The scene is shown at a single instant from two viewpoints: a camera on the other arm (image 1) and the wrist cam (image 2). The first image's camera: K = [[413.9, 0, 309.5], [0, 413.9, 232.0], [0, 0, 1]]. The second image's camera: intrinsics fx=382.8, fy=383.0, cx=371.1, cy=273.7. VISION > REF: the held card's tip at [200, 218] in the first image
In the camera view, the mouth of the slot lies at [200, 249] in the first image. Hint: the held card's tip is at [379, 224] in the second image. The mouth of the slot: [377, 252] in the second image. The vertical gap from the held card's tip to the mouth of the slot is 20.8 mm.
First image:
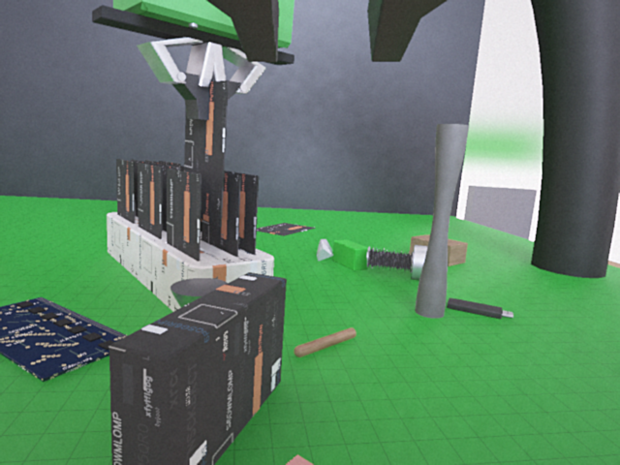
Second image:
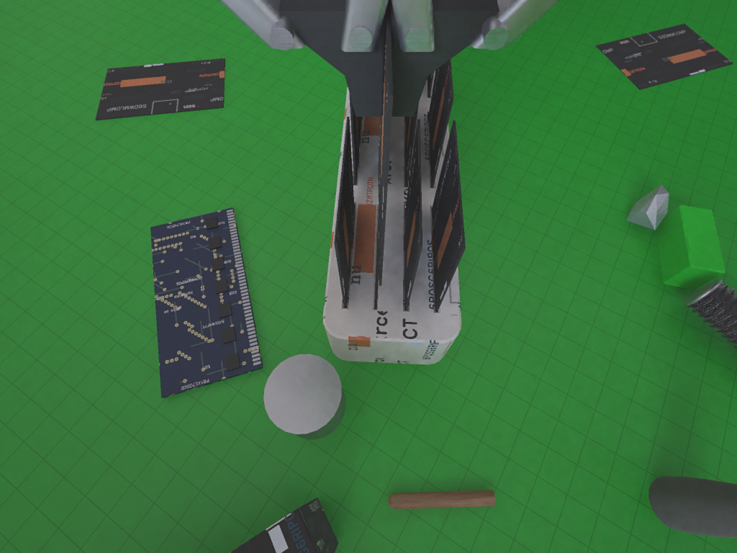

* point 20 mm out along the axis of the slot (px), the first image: [201, 219]
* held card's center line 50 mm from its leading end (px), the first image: [203, 141]
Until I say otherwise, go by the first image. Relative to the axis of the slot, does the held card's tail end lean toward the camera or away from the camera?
toward
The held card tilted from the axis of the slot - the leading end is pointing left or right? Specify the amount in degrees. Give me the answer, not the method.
left, 1°
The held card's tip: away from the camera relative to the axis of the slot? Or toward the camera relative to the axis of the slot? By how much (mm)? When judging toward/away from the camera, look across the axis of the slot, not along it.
away, 1.1 mm
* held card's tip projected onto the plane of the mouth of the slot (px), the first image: [200, 248]
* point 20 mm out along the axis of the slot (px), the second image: [378, 228]
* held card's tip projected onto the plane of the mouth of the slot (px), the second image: [378, 250]
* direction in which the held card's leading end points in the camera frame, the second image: [0.00, 0.41, 0.91]
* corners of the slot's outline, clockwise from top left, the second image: [378, 205], [381, 205], [377, 306], [374, 306]
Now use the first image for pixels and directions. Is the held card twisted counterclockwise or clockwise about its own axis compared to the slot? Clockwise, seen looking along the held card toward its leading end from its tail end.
counterclockwise
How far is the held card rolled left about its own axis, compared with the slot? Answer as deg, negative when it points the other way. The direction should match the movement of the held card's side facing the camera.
-2
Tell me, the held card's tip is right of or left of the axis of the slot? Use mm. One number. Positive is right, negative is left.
-0.2
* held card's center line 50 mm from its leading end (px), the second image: [383, 132]
